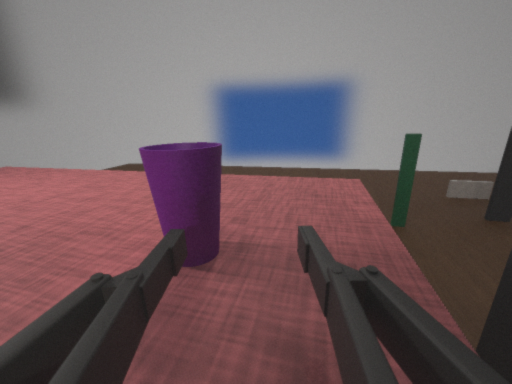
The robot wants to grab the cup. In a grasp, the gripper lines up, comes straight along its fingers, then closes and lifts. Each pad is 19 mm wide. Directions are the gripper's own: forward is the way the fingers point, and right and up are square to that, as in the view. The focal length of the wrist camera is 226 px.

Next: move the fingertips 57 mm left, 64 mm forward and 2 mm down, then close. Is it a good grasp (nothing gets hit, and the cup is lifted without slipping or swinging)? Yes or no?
Yes

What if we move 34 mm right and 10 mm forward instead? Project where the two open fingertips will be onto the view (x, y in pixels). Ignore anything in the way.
(239, 233) and (343, 230)

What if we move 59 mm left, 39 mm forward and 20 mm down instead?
(131, 241) and (217, 239)

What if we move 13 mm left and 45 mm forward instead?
(185, 215) and (271, 213)

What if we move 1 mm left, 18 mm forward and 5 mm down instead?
(193, 235) and (291, 232)

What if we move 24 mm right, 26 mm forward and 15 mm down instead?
(228, 241) and (321, 238)

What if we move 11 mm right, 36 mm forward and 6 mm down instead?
(213, 224) and (302, 222)

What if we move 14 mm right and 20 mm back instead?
(201, 259) and (329, 256)

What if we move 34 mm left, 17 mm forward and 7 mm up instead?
(144, 222) and (246, 220)
